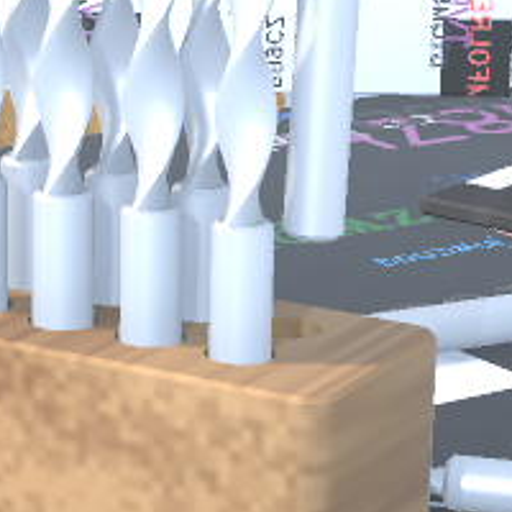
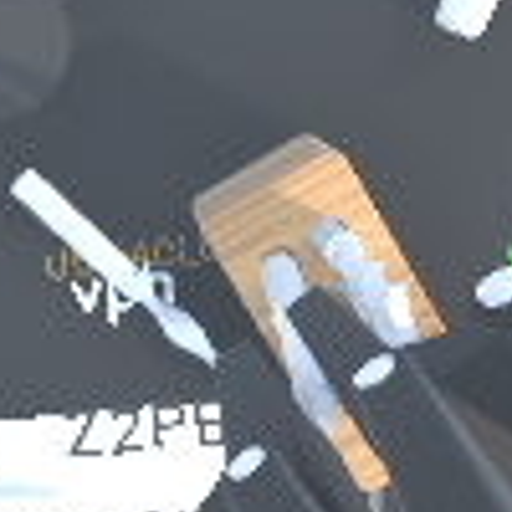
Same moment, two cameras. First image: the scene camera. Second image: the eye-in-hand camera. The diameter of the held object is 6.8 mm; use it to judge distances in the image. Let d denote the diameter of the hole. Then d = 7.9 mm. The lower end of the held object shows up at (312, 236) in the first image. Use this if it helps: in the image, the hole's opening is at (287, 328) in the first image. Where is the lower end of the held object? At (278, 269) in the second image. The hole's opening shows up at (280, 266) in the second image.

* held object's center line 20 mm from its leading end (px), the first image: (324, 55)
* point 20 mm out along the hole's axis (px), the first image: (292, 153)
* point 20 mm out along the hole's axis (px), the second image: (296, 289)
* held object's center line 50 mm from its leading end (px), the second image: (306, 353)
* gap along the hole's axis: 10.8 mm
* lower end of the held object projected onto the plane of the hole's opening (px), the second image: (270, 257)
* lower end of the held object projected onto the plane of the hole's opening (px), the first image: (309, 330)
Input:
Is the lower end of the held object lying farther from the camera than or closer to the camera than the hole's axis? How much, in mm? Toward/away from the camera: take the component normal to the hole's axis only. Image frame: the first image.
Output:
closer, 0.4 mm
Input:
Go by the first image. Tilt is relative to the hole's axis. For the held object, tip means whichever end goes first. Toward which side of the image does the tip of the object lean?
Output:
Left
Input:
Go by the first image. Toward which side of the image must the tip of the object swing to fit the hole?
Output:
Right
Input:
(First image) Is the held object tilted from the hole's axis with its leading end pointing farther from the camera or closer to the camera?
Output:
closer
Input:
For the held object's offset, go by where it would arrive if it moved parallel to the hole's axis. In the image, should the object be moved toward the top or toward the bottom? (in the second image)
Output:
Bottom
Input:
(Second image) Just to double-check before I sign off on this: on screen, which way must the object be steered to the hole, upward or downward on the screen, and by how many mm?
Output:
Downward, 1.6 mm
